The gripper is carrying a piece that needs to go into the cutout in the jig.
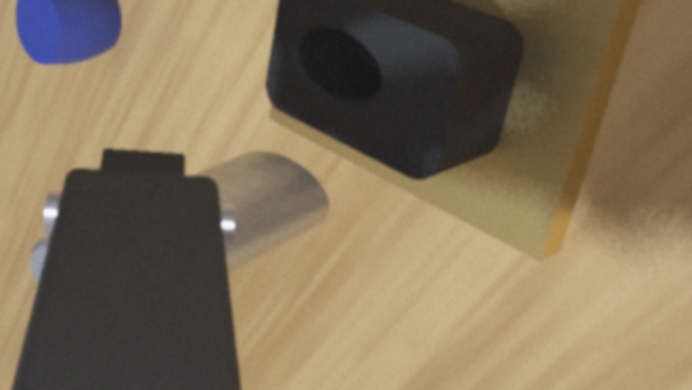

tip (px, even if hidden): [282, 187]
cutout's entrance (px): [334, 65]
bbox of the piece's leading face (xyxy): [241, 155, 327, 220]
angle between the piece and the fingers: 41°
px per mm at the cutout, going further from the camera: 3.9
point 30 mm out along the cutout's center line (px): [223, 94]
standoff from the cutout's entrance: 26 mm
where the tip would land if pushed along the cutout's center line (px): [376, 154]
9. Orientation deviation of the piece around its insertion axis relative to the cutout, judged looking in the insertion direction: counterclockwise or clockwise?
counterclockwise
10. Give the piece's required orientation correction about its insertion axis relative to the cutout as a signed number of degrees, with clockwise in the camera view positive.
3°
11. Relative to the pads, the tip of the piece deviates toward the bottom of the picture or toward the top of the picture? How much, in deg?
1° down
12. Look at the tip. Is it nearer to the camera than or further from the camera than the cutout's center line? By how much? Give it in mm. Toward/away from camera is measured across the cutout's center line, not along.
3 mm nearer
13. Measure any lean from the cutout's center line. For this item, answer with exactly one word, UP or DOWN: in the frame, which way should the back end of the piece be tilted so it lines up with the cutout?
UP
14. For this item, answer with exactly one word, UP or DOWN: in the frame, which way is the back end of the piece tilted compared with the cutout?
DOWN
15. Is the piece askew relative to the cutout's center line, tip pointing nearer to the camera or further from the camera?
further
